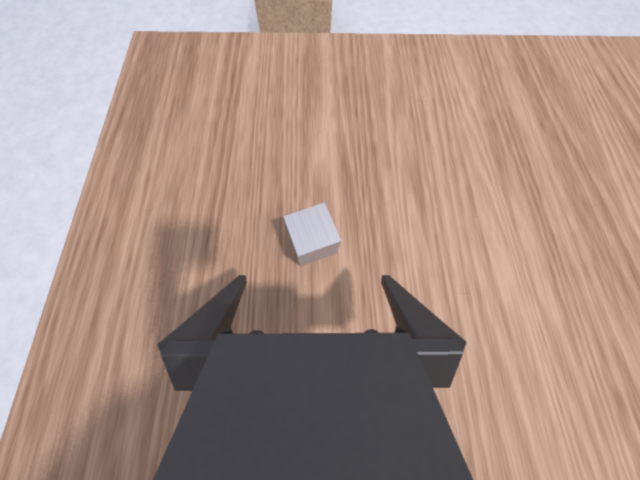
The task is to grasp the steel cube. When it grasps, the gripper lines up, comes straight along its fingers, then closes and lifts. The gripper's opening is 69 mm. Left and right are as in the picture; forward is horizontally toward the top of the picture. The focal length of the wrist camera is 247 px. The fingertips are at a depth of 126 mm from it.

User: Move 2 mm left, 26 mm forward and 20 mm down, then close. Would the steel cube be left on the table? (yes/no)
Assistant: no

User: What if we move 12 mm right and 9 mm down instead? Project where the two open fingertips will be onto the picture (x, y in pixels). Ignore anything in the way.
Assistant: [272, 281] and [398, 281]

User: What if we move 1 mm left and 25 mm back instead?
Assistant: [238, 332] and [382, 331]
